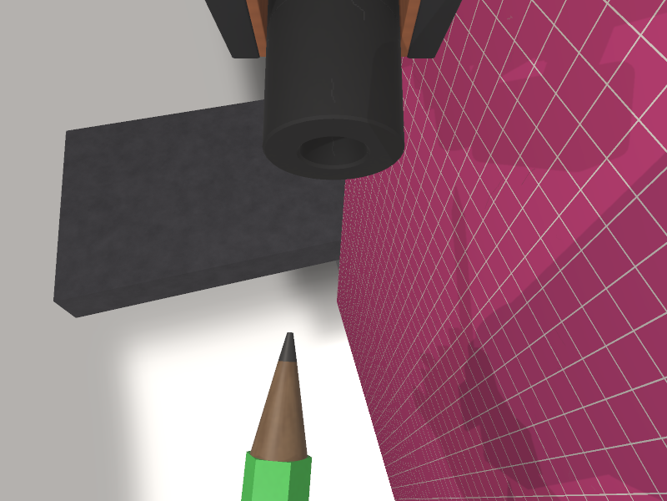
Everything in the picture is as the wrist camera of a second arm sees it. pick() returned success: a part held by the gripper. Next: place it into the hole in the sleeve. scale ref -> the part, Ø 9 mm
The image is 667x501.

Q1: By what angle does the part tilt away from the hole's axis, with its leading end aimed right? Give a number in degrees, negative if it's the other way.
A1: 4.0
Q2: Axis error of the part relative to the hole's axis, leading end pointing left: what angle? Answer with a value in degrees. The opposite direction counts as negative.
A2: -4.0
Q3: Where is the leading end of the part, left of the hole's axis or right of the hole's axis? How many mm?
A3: left, 6.5 mm
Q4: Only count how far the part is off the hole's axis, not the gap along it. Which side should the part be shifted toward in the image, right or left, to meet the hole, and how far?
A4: Right, 6.5 mm
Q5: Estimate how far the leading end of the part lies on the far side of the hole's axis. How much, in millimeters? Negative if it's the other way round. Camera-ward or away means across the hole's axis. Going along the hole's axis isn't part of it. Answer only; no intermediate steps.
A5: -4.3
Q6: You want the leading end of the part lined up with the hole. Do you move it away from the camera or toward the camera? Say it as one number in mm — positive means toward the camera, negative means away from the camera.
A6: -4.3
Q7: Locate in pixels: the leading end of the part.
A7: (290, 332)
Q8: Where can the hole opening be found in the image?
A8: (333, 154)
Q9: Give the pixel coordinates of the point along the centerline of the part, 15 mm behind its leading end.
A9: (279, 444)
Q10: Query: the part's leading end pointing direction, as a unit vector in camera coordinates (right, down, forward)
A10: [0.07, -0.97, 0.24]
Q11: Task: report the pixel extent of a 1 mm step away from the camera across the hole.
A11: 2.6
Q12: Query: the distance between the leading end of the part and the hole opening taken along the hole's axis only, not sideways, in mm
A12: 29.9 mm
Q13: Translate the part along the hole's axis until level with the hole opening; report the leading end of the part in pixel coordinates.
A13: (294, 141)
